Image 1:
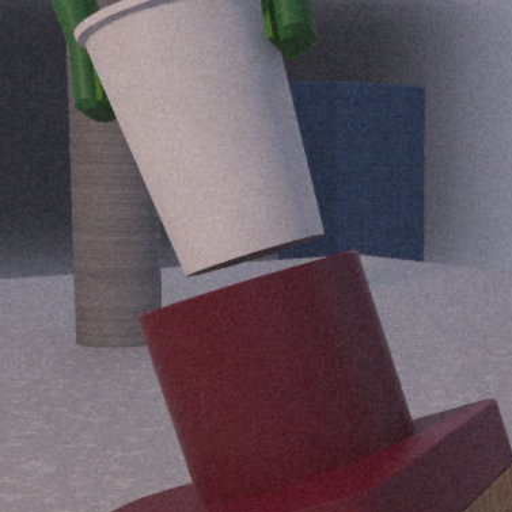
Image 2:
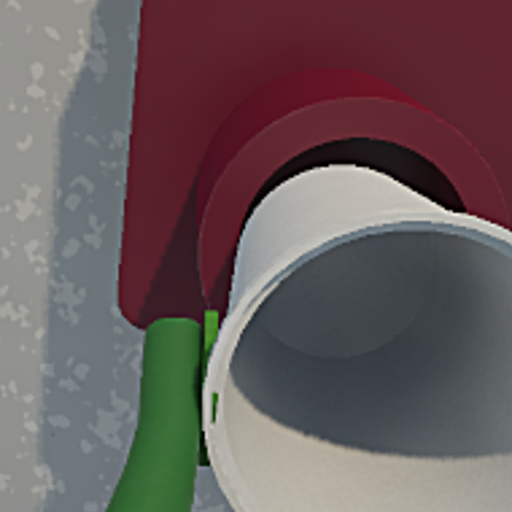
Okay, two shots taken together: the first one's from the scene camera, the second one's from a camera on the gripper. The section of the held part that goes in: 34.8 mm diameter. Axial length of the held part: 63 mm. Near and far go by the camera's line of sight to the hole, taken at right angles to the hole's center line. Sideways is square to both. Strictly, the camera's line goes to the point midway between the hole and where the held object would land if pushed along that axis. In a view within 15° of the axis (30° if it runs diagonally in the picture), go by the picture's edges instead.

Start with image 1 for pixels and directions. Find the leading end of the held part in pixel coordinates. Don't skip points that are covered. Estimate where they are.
(255, 255)

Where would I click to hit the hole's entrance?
(249, 283)

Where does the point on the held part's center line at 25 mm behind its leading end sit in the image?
(223, 158)

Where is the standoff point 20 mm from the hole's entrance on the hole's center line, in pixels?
(223, 205)

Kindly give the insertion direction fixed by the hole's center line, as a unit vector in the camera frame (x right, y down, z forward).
[0.30, 0.95, 0.07]

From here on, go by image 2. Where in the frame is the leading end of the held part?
(337, 266)

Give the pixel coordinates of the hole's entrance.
(354, 255)

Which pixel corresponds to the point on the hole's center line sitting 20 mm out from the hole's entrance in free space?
(371, 288)

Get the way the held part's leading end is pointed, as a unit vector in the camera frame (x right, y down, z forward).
[-0.03, -0.32, 0.95]

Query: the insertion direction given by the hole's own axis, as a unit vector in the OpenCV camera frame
[-0.02, -0.32, 0.95]

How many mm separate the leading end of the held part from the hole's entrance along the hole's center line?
6 mm

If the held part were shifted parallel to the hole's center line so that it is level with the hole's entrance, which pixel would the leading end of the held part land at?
(333, 256)

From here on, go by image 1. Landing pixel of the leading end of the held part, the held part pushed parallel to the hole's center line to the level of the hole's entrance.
(263, 278)

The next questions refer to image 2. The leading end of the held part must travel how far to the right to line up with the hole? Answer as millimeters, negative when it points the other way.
+3

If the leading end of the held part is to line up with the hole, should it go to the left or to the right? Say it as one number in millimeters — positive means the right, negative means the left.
+3

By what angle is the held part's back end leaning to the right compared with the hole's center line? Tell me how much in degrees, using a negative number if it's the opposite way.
0

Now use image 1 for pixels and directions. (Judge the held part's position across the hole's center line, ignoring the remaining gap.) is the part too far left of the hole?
no

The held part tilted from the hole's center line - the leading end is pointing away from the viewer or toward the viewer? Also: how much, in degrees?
0°
